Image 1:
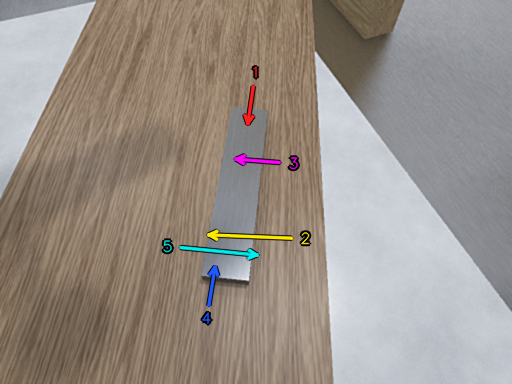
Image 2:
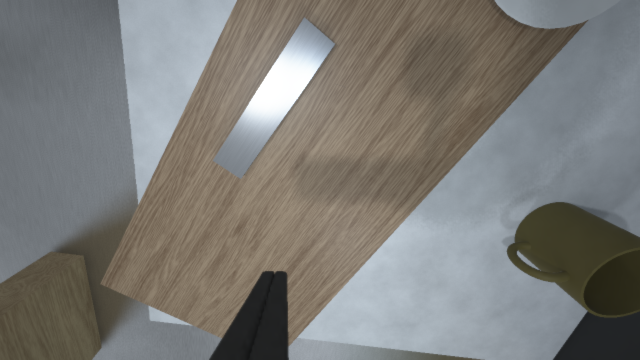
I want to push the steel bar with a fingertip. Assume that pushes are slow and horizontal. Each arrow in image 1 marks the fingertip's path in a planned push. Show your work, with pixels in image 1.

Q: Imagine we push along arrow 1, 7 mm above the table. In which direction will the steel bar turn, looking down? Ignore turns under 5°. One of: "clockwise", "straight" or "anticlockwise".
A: Center of mass: (239, 185)
Path: (253, 86) to (247, 123)
The line of the push goes through the center of mass.
That leaves almost no lever to turn it.
Answer: straight
